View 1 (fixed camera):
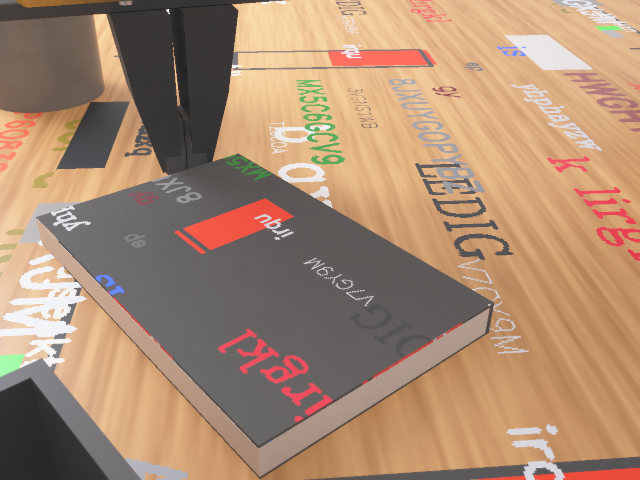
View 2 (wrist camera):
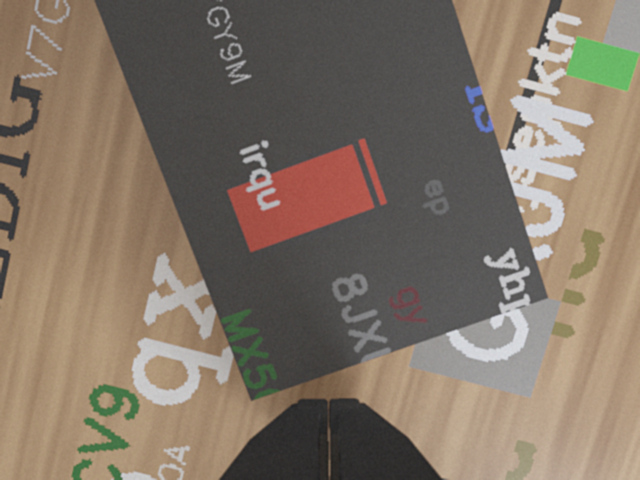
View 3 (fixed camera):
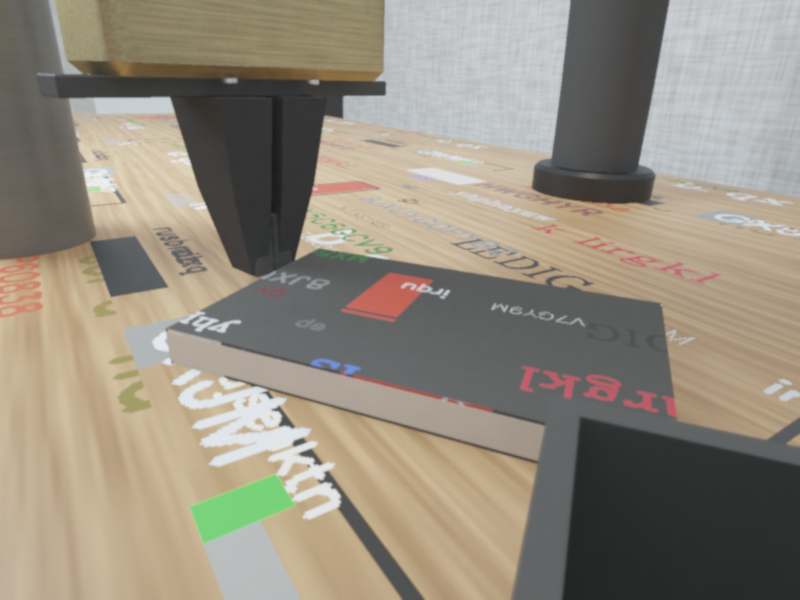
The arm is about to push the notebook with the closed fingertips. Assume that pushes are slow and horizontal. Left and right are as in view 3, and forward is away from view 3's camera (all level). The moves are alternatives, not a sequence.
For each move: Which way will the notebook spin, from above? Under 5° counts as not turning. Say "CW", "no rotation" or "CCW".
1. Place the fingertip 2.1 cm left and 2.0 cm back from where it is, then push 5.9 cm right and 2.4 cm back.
no rotation
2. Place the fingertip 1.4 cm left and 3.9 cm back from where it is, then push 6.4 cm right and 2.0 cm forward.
CW
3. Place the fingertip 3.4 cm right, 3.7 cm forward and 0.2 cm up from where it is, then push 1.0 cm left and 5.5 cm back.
CCW
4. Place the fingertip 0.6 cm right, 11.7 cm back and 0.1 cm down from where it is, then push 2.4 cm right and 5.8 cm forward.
CW
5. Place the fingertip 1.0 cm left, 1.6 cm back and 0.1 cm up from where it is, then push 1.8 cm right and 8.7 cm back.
CCW
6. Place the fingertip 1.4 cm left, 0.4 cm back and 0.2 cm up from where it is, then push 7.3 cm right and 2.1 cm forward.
CW
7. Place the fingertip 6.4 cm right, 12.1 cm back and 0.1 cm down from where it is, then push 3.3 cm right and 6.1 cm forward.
CCW
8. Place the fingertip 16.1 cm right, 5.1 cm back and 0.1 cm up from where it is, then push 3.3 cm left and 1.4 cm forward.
CCW
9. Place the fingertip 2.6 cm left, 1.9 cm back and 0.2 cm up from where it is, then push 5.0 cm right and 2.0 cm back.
no rotation
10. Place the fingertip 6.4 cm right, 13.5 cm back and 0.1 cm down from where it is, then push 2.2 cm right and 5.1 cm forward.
CCW
